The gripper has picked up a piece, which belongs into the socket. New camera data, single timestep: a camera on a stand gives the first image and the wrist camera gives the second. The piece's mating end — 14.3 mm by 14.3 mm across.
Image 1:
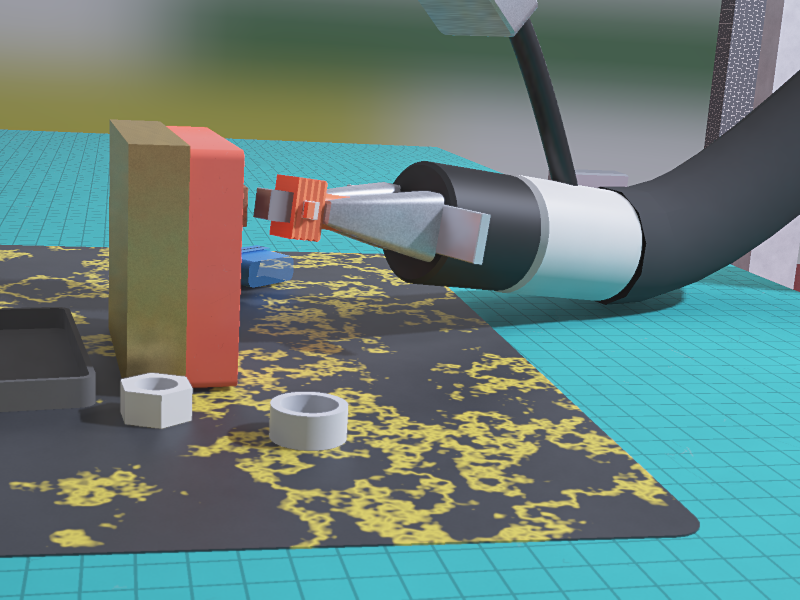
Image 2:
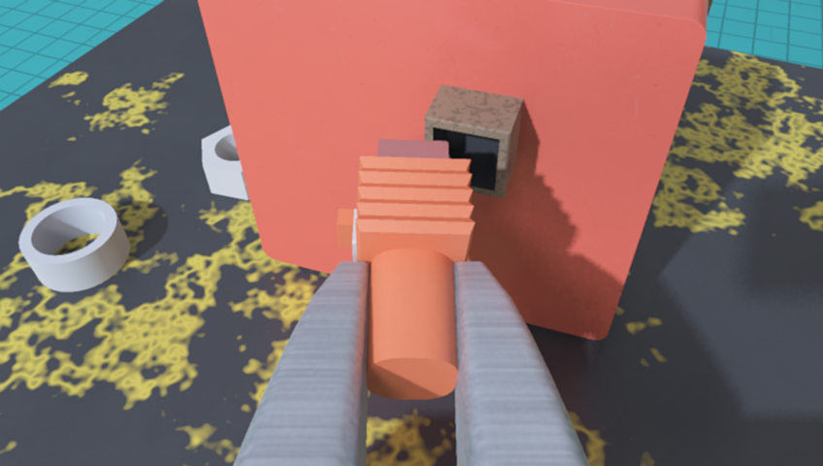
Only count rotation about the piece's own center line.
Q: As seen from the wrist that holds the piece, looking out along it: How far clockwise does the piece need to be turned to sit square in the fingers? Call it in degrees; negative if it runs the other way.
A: -3
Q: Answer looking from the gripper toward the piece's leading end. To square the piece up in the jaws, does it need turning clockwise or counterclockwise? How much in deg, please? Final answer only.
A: 3° counterclockwise
